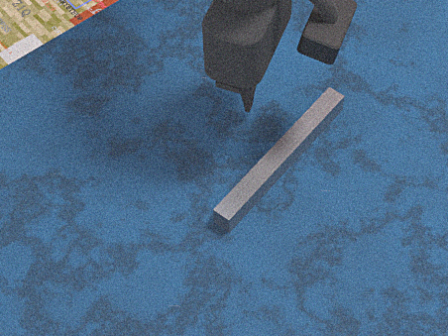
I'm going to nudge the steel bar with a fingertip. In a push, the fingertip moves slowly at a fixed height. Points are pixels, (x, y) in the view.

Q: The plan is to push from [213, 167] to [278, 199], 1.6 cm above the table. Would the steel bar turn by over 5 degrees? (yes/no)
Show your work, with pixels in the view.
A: In the view, it goes mostly right.
The center of mass is at [281, 157].
The push's line passes below the center of mass.
Pushing right, below the center of mass, turns it counterclockwise.
Answer: yes
